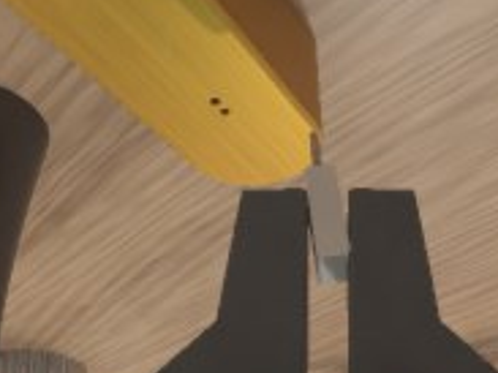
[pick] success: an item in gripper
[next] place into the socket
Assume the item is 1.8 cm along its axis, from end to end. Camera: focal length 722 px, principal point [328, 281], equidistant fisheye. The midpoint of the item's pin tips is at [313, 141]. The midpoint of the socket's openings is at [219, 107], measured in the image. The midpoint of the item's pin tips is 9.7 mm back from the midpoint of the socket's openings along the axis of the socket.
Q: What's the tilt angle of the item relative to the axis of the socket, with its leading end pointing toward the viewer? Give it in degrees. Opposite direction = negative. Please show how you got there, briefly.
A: If it were straight, the item would be seen about 54° from end-on
It's seen about 49° from end-on
Its rear end leans 54 - 49 = 5° toward the viewer, so its leading end points away from the viewer
So: -5
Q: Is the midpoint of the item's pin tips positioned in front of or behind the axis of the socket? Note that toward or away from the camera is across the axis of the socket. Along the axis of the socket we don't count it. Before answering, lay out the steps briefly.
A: Leading end at [313, 141], socket at [219, 107]
Gap along the axis ≈ 9.7 mm
Pushed straight in, it lands at [309, 81]
Its miss has a component of 23.9 px toward the viewer
Scale that way ≈ 4.85 px/mm
Offset = 23.9 / 4.85 = 4.9 mm
So: In front
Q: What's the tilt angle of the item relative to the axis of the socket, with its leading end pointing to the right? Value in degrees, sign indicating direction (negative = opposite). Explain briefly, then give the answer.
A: Leading end at [313, 141]
10 mm back along its center line: [323, 206]
If it were straight, that would be at [318, 211]
The difference has a component of 5.5 px to the right
At about 8.77 px/mm, that's 5.5 / 8.77 = 0.6 mm
Its rear end leans asin(0.6 / 10) = 3° that way, so its leading end points to the left
So: -3
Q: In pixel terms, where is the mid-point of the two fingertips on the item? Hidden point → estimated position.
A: [328, 209]
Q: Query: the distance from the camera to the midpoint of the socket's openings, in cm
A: 9.8 cm
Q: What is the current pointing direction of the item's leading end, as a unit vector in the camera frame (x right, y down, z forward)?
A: [-0.13, -0.86, 0.50]
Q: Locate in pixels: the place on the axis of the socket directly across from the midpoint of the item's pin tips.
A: [218, 166]
